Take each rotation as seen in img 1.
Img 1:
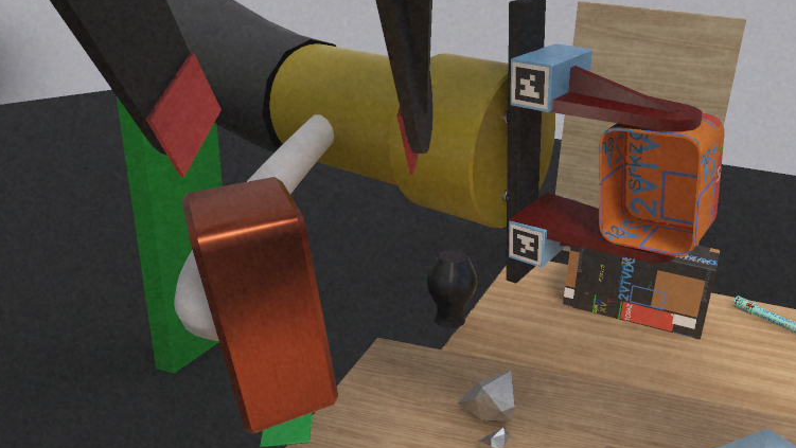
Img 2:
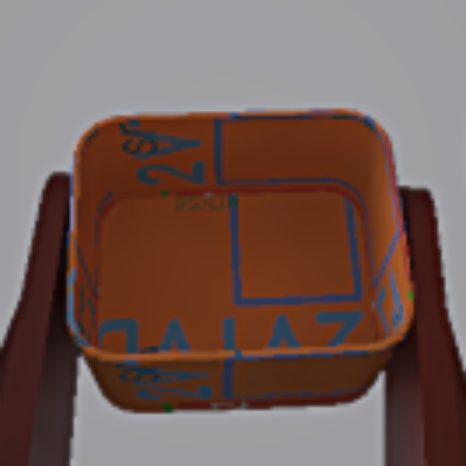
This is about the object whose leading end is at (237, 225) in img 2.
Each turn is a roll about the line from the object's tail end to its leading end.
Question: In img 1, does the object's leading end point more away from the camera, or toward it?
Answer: Toward
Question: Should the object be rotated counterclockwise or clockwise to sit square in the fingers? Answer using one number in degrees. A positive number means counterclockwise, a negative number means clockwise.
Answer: -5
